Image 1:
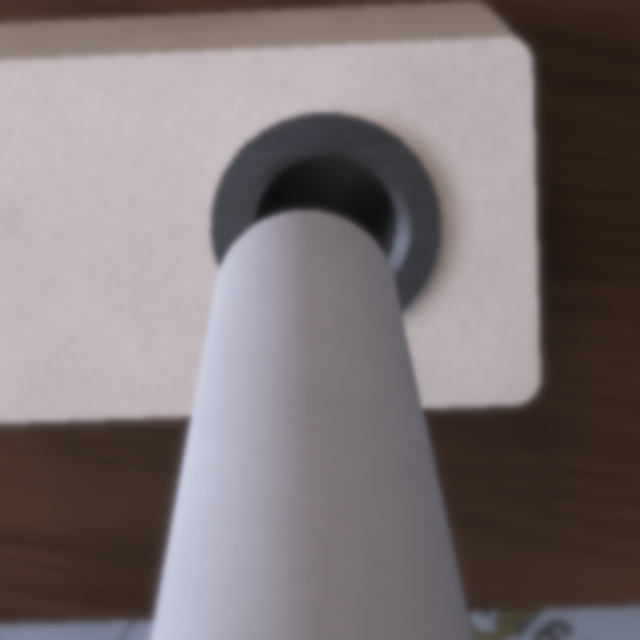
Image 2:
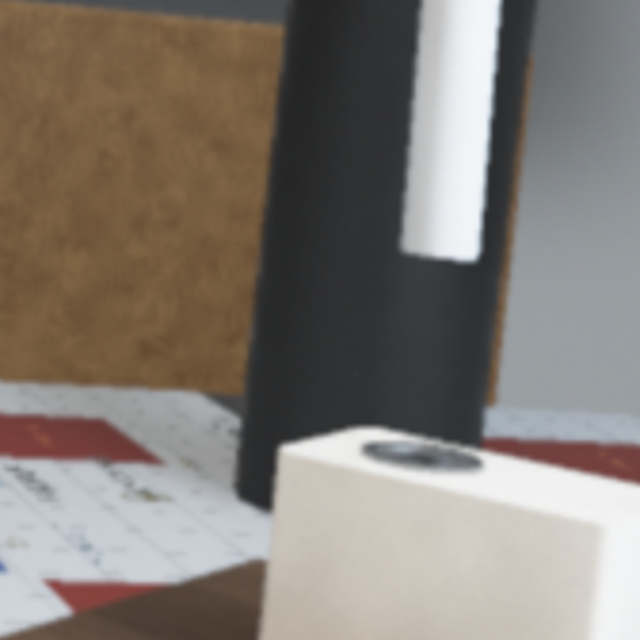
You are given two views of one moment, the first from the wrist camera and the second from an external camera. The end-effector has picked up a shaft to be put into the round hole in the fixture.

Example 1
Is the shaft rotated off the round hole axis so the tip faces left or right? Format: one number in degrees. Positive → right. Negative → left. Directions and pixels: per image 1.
-2

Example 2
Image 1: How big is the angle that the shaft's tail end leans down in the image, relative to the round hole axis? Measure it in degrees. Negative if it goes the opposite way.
1

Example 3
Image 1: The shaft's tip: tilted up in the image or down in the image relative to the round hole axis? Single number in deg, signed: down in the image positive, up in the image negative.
-1

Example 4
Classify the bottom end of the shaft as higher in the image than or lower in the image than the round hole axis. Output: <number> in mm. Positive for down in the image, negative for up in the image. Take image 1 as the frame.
-4

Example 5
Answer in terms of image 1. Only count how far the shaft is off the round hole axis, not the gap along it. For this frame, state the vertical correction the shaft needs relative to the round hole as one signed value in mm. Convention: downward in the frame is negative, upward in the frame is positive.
-4 mm
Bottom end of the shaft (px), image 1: [305, 298]
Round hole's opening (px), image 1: [325, 228]
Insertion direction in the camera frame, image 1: [0.04, -0.18, 0.98]
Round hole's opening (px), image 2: [422, 454]
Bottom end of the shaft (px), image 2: [439, 253]
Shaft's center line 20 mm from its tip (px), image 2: [448, 148]
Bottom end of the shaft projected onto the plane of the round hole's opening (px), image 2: [417, 457]
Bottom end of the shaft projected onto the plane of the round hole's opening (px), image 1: [317, 194]
